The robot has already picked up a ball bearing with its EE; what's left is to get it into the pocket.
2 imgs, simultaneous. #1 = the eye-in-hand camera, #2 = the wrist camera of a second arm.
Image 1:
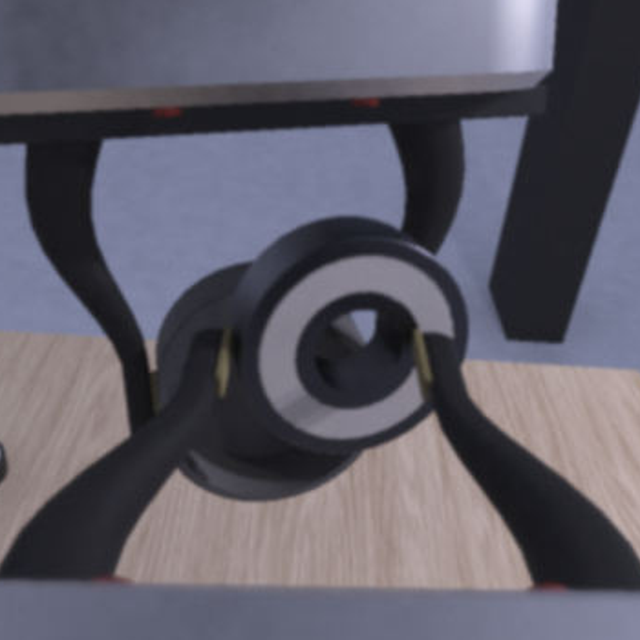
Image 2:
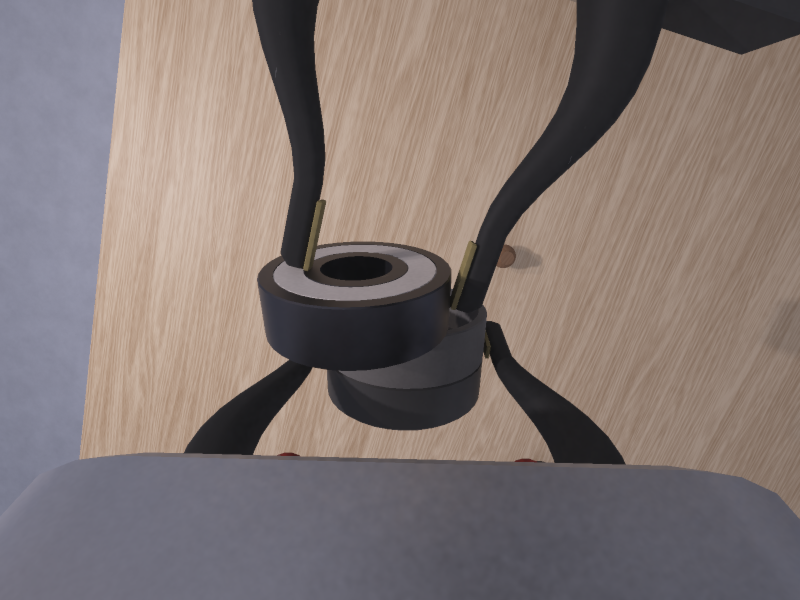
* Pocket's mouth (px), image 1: [277, 417]
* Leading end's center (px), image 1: [338, 321]
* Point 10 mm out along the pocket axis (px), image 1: [287, 448]
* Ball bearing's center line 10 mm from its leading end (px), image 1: [353, 345]
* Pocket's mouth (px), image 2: [405, 304]
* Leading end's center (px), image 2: [358, 319]
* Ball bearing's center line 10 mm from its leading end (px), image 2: [357, 279]
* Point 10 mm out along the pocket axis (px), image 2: [406, 271]
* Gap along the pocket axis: 4.5 mm
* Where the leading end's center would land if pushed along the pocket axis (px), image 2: [359, 337]
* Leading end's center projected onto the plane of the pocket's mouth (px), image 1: [331, 310]
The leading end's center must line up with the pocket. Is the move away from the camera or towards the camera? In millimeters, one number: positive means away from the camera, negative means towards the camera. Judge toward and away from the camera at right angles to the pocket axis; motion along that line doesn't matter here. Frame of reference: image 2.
23.6
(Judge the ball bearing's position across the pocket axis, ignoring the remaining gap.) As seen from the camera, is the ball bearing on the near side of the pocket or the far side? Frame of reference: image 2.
near
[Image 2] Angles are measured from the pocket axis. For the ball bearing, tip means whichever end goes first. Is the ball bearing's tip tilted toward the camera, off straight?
No.
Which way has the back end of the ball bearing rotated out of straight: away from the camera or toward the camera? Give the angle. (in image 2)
Toward the camera, 5.5°
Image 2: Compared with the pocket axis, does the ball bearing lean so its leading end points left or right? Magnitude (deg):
Right, 1.3°
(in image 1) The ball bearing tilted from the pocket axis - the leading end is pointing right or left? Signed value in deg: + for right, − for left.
-2.8
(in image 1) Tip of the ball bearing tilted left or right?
Left
